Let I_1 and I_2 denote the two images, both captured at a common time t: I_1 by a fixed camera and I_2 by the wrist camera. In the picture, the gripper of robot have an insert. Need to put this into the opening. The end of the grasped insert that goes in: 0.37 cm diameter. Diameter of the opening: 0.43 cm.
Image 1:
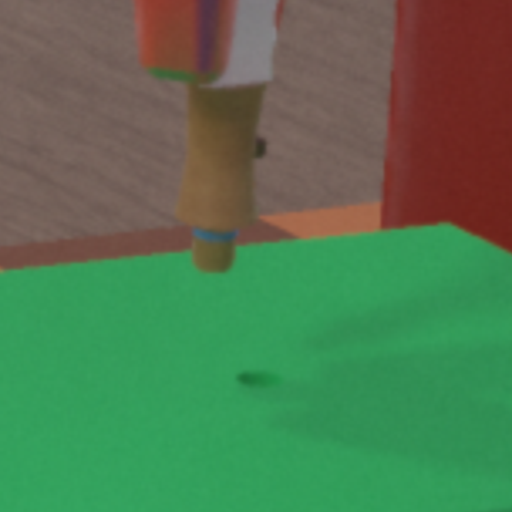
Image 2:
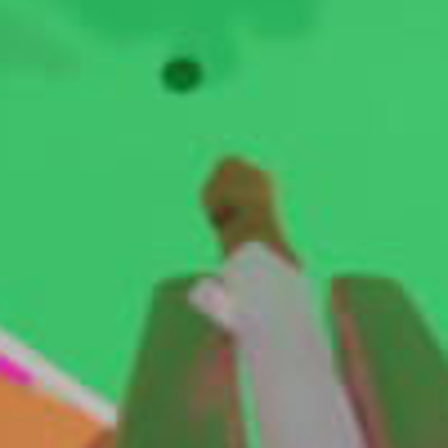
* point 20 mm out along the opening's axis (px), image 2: [197, 189]
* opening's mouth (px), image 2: [181, 75]
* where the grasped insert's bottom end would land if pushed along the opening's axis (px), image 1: [204, 384]
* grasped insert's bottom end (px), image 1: [212, 267]

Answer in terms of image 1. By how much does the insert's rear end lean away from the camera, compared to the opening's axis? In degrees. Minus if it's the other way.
-4

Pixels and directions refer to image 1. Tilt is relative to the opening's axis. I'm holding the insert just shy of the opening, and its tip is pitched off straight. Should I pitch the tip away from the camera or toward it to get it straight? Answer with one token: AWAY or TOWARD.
TOWARD
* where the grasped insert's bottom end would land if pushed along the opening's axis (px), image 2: [219, 109]
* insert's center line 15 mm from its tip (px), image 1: [224, 102]
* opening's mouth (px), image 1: [260, 379]
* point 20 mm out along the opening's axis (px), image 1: [276, 159]

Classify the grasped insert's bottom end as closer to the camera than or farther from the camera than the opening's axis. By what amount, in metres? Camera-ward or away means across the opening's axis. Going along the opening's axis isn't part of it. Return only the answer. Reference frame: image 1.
closer, 0.0027 m

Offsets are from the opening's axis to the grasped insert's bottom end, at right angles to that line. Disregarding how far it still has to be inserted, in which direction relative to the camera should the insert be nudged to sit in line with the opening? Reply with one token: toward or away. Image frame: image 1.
away
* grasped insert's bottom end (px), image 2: [229, 168]
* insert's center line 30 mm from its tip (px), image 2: [289, 372]

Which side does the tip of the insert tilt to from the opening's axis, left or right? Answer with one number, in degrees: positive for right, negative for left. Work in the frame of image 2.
-4

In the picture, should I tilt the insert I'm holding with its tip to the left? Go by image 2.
No
